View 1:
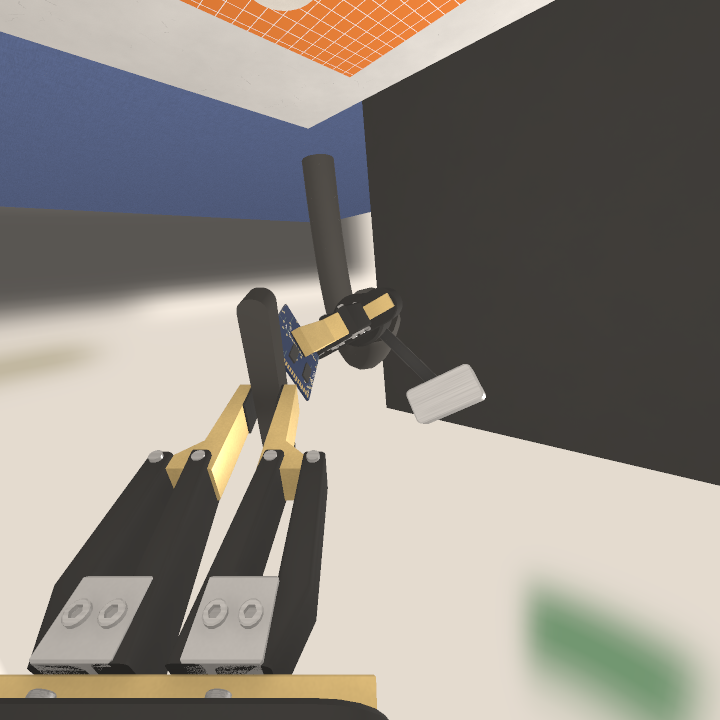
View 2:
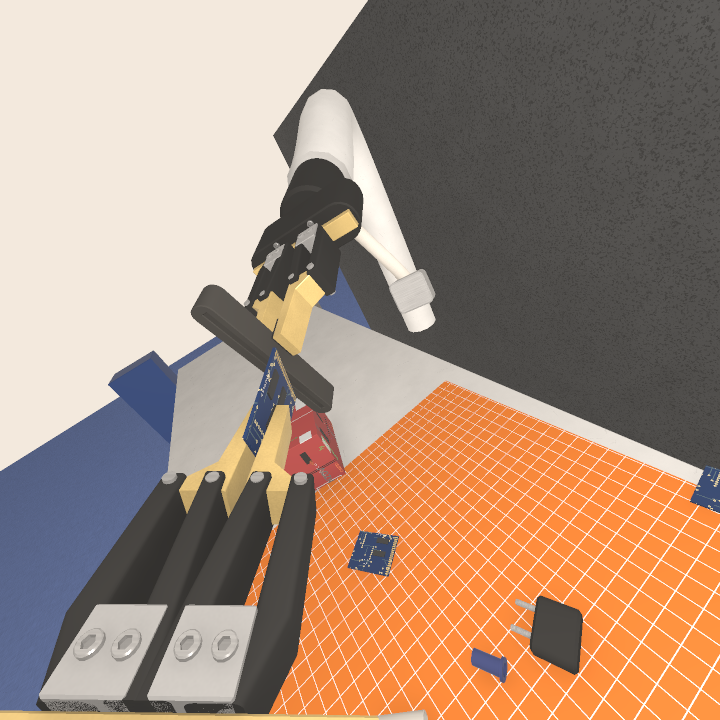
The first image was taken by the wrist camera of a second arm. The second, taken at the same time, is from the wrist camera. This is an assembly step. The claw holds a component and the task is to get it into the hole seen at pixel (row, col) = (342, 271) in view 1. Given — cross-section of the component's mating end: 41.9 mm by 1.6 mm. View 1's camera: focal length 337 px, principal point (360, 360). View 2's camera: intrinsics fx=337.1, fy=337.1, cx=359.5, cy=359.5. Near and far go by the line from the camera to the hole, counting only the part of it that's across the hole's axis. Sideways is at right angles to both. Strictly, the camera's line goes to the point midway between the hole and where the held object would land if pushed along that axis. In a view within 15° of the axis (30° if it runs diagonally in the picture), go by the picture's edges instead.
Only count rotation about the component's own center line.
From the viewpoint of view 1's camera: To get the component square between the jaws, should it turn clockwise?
no
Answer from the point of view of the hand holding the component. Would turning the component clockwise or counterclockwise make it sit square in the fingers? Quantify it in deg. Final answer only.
clockwise, 6°
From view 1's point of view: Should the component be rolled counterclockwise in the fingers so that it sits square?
yes
